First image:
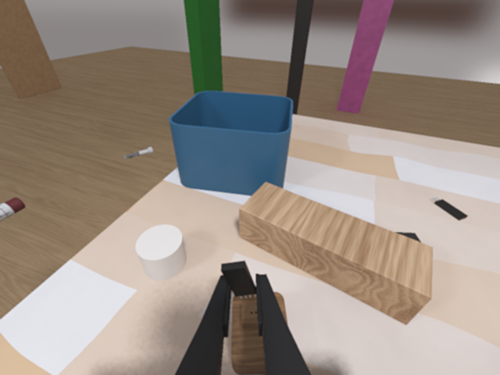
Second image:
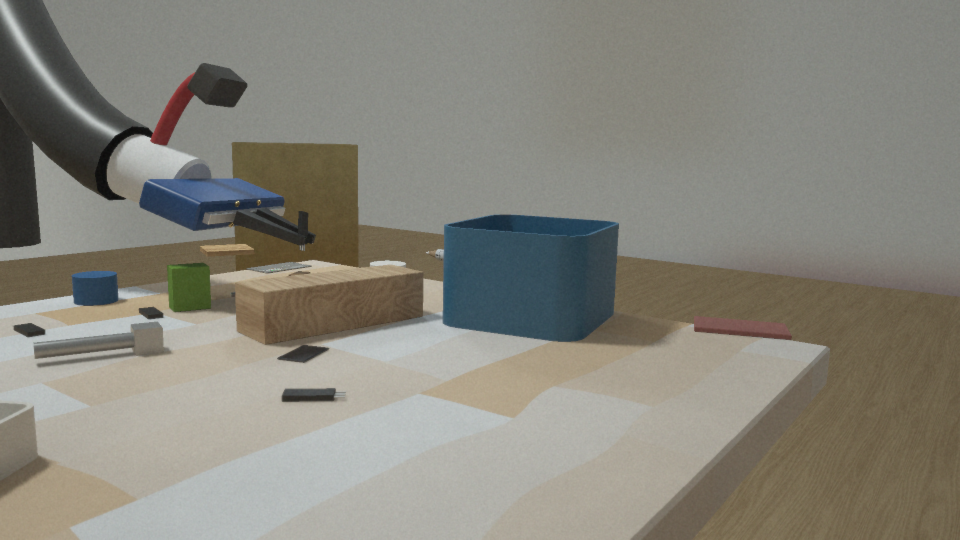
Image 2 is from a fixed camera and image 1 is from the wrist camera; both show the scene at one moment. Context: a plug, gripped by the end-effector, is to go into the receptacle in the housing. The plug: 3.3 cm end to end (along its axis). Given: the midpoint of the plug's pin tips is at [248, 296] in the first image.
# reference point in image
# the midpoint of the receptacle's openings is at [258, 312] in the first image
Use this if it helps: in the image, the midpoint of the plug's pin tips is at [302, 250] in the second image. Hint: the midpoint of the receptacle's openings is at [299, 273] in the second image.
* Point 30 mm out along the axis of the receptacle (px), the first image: [260, 284]
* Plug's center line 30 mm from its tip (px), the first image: [234, 268]
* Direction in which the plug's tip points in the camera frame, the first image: [0.20, 0.74, 0.64]
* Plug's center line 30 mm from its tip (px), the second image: [303, 215]
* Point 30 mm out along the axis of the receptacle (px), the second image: [298, 237]
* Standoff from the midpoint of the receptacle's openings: 18.4 mm
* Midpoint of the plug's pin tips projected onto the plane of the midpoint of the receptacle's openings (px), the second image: [302, 271]
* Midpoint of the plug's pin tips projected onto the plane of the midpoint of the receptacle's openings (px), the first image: [247, 313]
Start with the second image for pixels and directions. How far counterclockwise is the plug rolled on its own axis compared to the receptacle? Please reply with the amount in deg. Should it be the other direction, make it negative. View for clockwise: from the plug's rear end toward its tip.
-1
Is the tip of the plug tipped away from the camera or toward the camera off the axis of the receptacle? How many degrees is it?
Toward, 13°
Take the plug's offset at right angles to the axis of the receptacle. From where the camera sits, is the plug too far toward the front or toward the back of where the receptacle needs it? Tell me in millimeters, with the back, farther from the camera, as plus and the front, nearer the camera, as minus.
+5.7 mm
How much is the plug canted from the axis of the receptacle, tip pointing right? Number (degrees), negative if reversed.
-3
